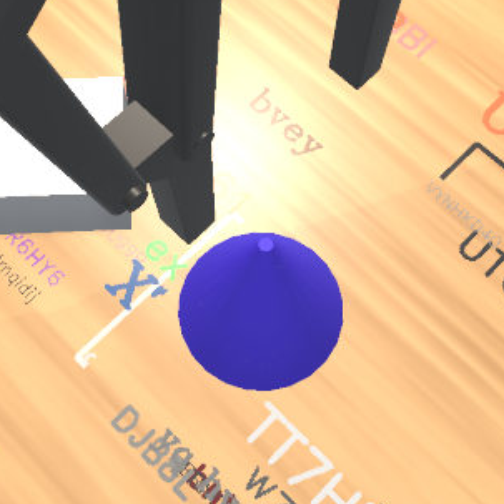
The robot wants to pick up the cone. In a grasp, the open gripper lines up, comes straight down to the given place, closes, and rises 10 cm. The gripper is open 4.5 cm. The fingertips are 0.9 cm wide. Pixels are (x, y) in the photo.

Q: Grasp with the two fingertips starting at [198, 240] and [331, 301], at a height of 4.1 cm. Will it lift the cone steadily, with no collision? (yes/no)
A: yes
